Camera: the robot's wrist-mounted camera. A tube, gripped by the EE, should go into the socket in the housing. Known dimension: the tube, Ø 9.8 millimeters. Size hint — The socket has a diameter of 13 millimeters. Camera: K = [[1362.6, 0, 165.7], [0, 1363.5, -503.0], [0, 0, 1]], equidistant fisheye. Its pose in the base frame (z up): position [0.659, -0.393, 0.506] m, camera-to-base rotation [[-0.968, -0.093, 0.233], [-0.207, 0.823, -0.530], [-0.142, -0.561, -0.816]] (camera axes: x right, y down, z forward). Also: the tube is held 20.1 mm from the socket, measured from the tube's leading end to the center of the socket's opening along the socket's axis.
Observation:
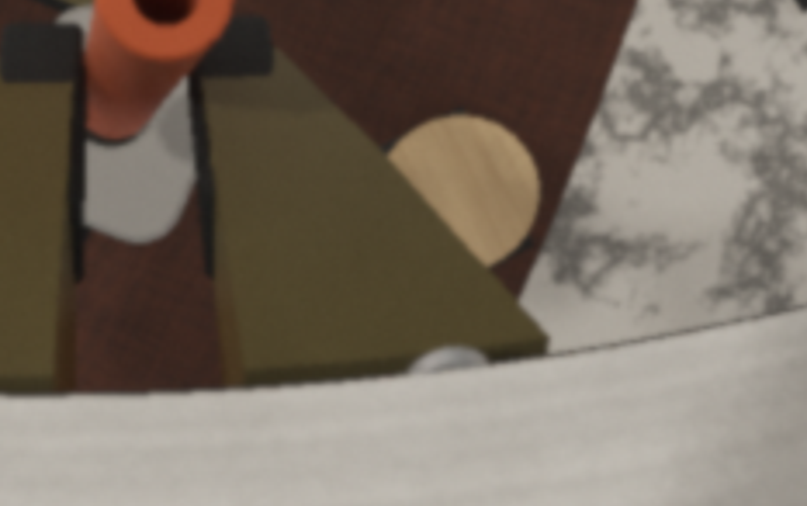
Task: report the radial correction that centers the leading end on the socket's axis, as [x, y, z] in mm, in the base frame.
[0.8, -1.3, 0.2]
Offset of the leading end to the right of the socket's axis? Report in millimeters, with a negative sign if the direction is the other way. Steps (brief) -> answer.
Leading end at (115, 101), socket at (110, 102)
Gap along the axis ≈ 20.1 mm
Pushed straight in, it lands at (114, 112)
Its miss has a component of 3.9 px right
Scale that way ≈ 7.03 px/mm
Offset = 3.9 / 7.03 = 0.6 mm
So: 0.6
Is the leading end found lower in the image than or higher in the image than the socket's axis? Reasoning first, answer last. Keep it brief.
Leading end at (115, 101), socket at (110, 102)
Gap along the axis ≈ 20.1 mm
Pushed straight in, it lands at (114, 112)
Its miss has a component of 9.9 px toward the bottom of the picture
Scale that way ≈ 6.78 px/mm
Offset = 9.9 / 6.78 = 1.5 mm
So: lower
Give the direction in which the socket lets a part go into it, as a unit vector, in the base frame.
[0.19, -0.04, -0.98]
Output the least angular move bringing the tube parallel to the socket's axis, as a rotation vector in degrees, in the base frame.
[-1, 2, 0]
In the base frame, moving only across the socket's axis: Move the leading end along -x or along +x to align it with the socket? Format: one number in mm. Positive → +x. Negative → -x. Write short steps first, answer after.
Move right ≈ -0.6 mm, along [-0.96, -0.21, -0.18]
Move toward the bottom of the picture ≈ -1.5 mm, along [-0.20, 0.98, -0.07]
x: -0.6 × -0.96 + -1.5 × -0.2 = 0.9 mm
So: 0.9
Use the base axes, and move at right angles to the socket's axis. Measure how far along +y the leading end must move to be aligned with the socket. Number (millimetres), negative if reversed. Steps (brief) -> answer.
Move right ≈ -0.6 mm, along [-0.96, -0.21, -0.18]
Move toward the bottom of the picture ≈ -1.5 mm, along [-0.20, 0.98, -0.07]
y: -0.6 × -0.21 + -1.5 × 0.98 = -1.3 mm
So: -1.3
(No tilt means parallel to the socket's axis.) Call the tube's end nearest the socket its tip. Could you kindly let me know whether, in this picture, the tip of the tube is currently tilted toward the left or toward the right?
The tip is tilted toward the left.
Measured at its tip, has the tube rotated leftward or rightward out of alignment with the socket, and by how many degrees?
Leftward, 2°
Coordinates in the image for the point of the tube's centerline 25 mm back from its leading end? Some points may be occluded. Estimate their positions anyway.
(125, 80)
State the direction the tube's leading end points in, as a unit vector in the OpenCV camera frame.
[-0.08, 0.51, 0.85]
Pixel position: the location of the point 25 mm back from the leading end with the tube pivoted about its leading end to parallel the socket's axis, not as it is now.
(116, 82)
